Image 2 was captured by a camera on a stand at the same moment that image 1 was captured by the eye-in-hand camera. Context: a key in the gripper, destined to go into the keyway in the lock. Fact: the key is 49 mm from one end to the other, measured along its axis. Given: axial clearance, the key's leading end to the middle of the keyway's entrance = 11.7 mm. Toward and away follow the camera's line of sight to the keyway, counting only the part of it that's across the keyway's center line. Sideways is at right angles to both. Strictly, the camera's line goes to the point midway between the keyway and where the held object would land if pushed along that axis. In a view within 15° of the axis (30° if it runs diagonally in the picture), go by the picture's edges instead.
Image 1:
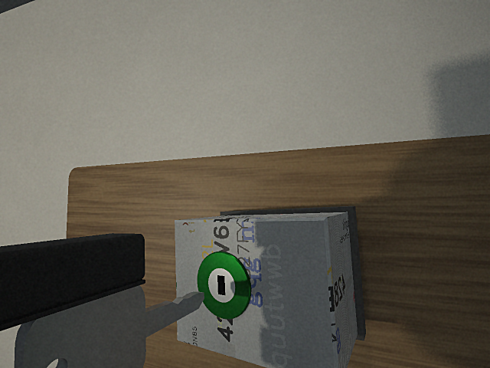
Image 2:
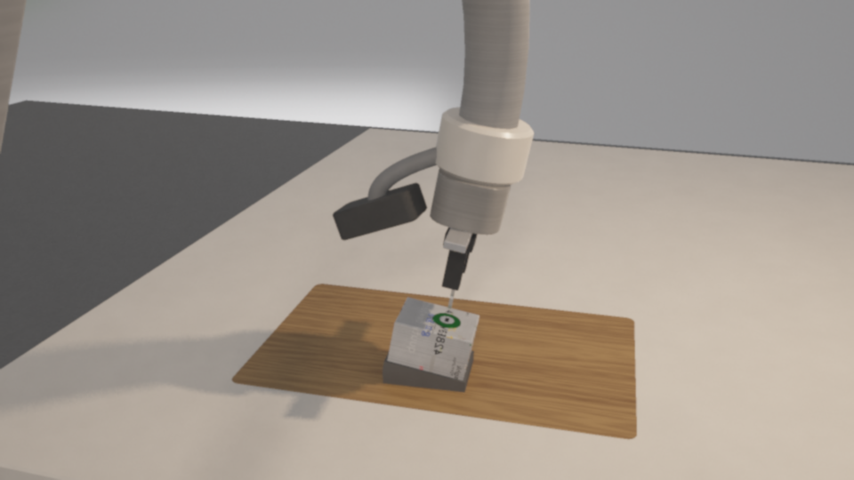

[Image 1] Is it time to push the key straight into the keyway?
Yes. It's lined up and straight, so slide it straight in.
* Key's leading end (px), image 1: (201, 295)
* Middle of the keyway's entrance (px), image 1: (221, 285)
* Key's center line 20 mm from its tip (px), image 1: (152, 318)
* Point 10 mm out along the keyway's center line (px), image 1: (204, 293)
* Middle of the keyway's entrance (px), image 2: (446, 319)
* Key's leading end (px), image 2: (449, 307)
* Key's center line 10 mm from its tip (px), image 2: (451, 297)
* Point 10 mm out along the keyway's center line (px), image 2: (449, 309)
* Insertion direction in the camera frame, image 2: [-0.18, 0.91, 0.38]
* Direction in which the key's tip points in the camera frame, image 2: [-0.18, 0.91, 0.38]
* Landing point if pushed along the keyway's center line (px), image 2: (446, 319)
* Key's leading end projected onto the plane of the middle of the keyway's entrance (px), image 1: (221, 285)
